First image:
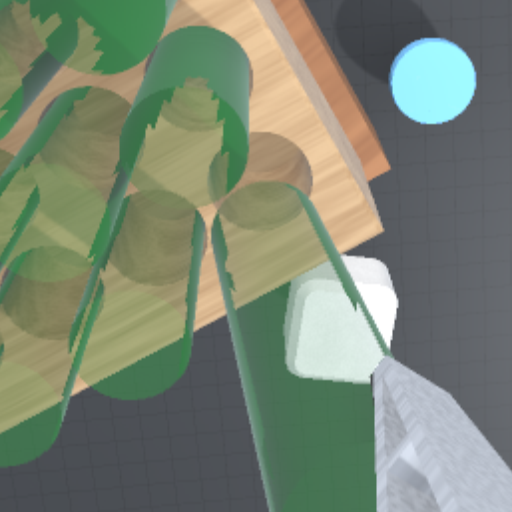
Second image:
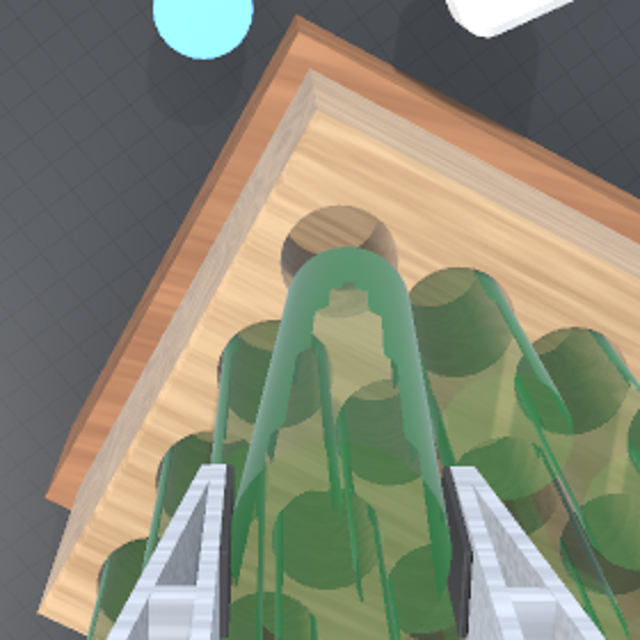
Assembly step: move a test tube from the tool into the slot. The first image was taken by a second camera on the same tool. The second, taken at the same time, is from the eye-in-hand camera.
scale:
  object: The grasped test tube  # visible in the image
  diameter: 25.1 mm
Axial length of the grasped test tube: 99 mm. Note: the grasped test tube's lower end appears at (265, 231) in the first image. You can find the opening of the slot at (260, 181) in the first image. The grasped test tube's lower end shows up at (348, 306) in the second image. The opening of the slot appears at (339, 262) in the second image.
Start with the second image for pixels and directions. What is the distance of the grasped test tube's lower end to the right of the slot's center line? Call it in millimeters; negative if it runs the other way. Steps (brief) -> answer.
Tip at (348, 306), slot at (339, 262)
Gap along the axis ≈ 30.4 mm
Pushed straight in, it lands at (339, 257)
Its miss has a component of 0.8 px right
Scale that way ≈ 4.36 px/mm
Offset = 0.8 / 4.36 = 0.2 mm
Answer: 0.2
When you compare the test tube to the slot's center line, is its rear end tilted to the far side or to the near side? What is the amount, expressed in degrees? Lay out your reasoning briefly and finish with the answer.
Tip at (348, 306)
50 mm back along its center line: (344, 395)
If it were straight, that would be at (368, 425)
The difference has a component of 33.0 px to the near side
At about 5.93 px/mm, that's 33.0 / 5.93 = 5.6 mm
Its rear end leans asin(5.6 / 50) = 6° that way, so its tip points to the far side
Answer: Near side, 6°
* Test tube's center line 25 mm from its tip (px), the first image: (282, 278)
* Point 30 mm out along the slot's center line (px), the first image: (261, 228)
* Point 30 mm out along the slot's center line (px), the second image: (347, 311)
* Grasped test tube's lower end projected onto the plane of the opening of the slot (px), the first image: (263, 184)
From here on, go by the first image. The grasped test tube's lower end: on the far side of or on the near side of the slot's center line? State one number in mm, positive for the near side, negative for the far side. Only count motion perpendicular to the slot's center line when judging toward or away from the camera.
-0.6
